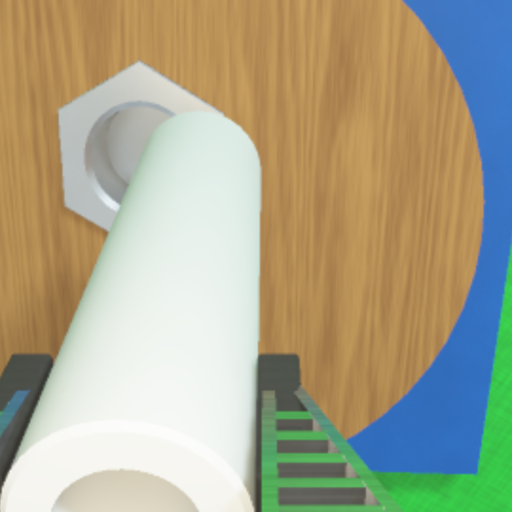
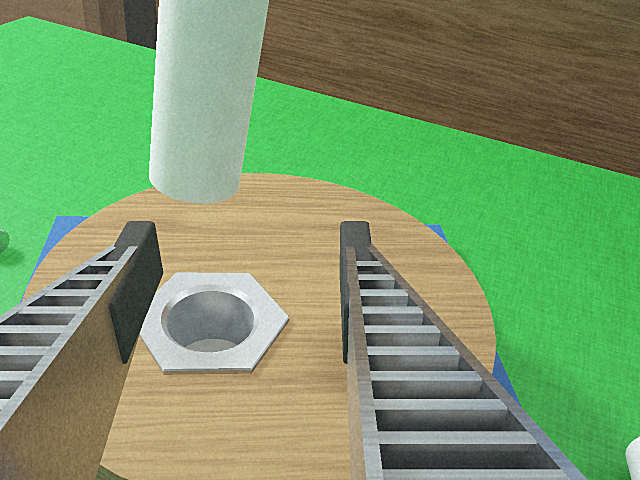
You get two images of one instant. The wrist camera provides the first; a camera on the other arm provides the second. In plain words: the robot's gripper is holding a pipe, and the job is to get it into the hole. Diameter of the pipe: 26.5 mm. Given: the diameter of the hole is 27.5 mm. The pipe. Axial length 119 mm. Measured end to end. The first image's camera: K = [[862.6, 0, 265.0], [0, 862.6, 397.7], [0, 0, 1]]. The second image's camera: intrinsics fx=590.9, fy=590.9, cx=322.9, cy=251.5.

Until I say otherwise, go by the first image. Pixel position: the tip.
[200, 172]
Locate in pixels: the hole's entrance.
[142, 161]
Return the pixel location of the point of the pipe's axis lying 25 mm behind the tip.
[192, 212]
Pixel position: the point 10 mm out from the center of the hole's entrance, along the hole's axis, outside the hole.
[136, 168]
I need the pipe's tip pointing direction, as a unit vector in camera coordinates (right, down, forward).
[0.00, -0.53, 0.85]
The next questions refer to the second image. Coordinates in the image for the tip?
[194, 178]
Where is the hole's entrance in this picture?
[210, 316]
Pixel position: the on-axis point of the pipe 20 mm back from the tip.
[201, 117]
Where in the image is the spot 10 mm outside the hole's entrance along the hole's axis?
[210, 292]
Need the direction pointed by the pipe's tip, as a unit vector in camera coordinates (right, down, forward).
[-0.22, 0.79, 0.57]
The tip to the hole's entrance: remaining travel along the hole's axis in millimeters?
38.9 mm
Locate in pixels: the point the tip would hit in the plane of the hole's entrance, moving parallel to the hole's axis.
[198, 277]
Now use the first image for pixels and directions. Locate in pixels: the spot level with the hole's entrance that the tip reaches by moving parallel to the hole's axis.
[213, 144]
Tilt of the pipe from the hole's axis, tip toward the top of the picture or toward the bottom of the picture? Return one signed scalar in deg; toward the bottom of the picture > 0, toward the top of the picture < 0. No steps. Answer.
-7
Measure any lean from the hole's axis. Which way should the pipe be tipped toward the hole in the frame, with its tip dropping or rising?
dropping
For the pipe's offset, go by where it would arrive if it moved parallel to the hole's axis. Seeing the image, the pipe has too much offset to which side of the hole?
The right
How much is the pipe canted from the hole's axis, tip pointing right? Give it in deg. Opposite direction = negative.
-1
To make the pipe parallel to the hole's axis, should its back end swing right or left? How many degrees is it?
1° left
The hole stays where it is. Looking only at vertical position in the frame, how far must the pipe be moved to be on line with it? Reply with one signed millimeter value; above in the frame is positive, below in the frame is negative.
-4.5 mm
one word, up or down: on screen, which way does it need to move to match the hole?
down
